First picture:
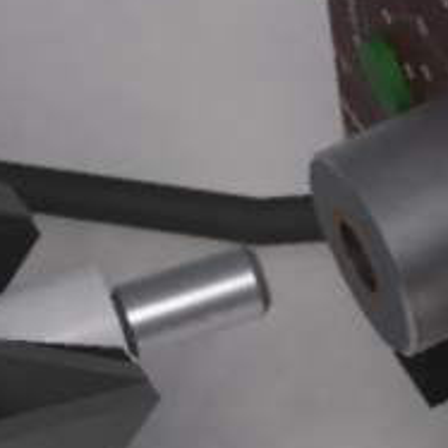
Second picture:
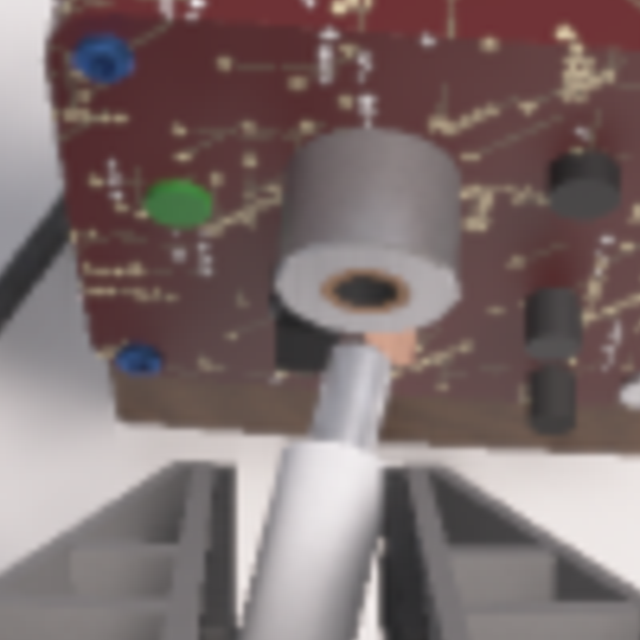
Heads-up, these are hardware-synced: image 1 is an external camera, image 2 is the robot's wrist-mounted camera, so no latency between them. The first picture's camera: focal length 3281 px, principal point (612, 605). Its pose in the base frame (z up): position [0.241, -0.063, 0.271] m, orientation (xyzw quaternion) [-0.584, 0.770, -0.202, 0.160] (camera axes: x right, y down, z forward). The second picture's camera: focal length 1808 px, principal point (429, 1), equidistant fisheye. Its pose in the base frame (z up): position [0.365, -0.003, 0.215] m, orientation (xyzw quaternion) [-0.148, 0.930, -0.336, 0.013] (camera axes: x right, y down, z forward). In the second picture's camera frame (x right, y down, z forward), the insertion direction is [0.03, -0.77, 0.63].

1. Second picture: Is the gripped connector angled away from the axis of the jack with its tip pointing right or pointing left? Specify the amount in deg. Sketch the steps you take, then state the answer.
Tip at (362, 352)
20 mm back along its center line: (313, 565)
If it were straight, that would be at (350, 569)
The difference has a component of 37.3 px left
At about 12.54 px/mm, that's 37.3 / 12.54 = 3.0 mm
Its tail end leans asin(3.0 / 20) = 9° that way, so its tip points right
So: Right, 9°
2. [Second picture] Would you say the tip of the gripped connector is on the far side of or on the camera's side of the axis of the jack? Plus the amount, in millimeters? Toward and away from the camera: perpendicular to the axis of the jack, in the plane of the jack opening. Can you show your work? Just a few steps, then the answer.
The second picture: tip at (362, 352), jack at (366, 291)
The first picture: tip at (262, 277), jack at (358, 257)
Let g be the gap along the axis, d the offset away from the second picture's camera, and s the offset to the right in the second picture
s ≈ 0.0 mm
In the second picture it looks 5.2 mm out along the axis: 0.87 g + 0.5 d = 5.2
In the first picture it looks -1.6 mm across the axis (down is positive): 0.58 d + 0.82 s = -1.6
Solving: g = 7.6 mm, d = -2.8 mm
So: Camera's side, 2.8 mm
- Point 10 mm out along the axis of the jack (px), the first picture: (236, 314)
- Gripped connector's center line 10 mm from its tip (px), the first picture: (129, 321)
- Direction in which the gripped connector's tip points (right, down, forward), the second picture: [0.18, -0.76, 0.63]
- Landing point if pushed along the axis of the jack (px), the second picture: (367, 276)
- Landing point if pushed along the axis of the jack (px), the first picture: (355, 234)
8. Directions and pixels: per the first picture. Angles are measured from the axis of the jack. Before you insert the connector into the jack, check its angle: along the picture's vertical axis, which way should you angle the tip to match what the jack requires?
Up
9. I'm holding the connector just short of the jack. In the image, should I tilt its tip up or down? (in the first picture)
Up
